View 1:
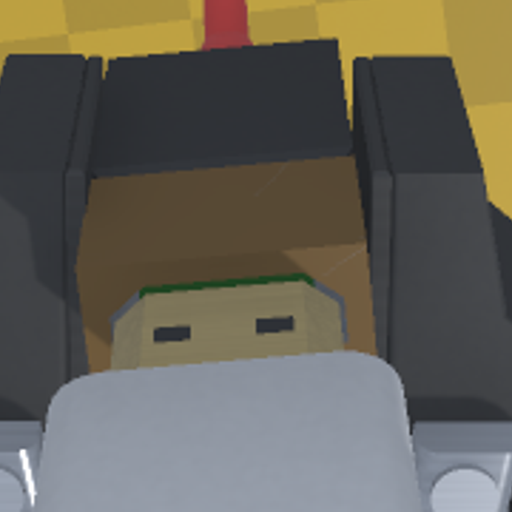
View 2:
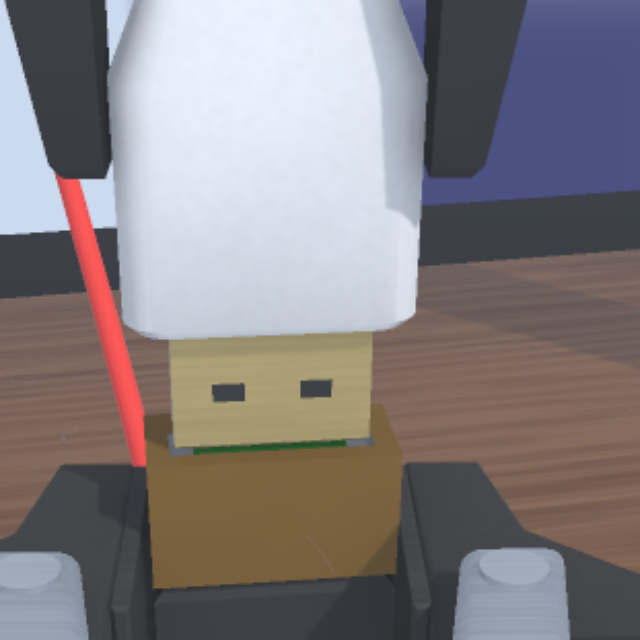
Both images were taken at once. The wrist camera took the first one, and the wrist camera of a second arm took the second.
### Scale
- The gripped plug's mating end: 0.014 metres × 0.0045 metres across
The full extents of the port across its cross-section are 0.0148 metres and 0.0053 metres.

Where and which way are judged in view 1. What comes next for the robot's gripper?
It's lined up and straight, so guide it straight in.
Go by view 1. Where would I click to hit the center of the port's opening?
(227, 316)
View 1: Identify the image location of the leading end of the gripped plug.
(227, 316)
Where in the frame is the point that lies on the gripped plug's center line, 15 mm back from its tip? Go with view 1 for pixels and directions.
(227, 496)
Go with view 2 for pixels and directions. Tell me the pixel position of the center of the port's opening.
(269, 434)
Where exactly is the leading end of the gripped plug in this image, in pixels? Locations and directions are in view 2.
(269, 431)
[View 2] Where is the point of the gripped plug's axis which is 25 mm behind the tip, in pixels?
(267, 76)
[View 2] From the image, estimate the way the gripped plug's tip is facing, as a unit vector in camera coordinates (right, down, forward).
[0.00, 0.85, 0.52]
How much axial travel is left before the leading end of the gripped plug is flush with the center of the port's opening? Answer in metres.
0.0002 m
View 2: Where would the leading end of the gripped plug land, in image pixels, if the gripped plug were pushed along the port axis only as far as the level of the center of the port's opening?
(269, 433)
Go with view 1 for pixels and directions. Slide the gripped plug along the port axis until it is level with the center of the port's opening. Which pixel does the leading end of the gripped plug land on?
(227, 315)
